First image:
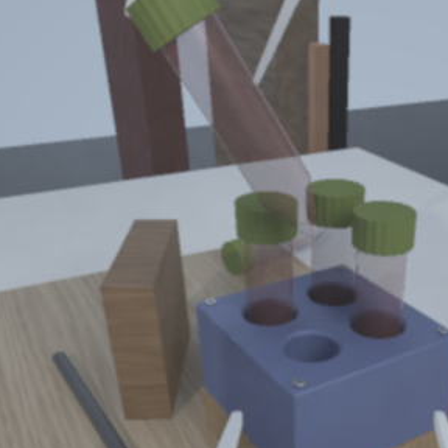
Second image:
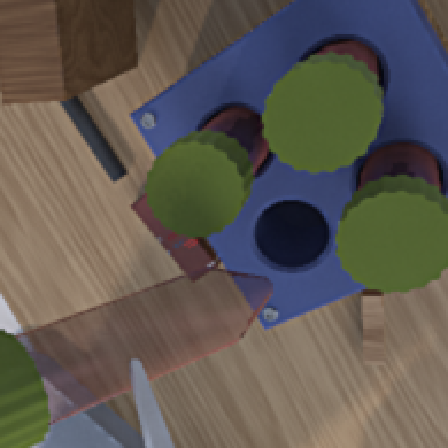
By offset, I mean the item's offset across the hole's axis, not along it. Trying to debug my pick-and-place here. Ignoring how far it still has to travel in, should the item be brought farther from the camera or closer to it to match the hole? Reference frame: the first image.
Closer
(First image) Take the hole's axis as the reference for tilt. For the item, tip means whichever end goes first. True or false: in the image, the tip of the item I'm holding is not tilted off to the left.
True
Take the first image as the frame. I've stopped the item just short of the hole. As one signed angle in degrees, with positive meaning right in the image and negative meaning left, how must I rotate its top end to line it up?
31°
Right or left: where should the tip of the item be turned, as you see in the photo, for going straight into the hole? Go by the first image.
left
